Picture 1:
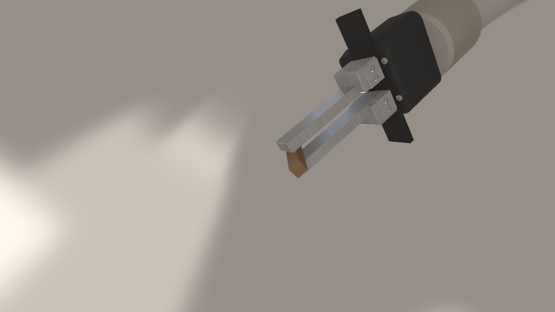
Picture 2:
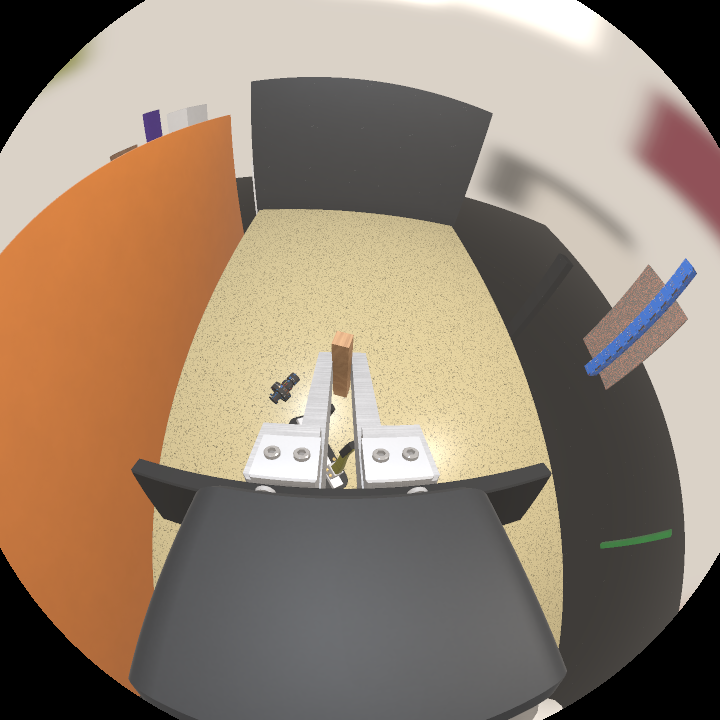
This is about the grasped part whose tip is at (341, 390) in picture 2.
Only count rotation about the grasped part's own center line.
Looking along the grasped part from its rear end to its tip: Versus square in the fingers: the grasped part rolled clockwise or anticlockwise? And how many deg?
clockwise, 16°
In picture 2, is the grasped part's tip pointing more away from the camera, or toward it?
away
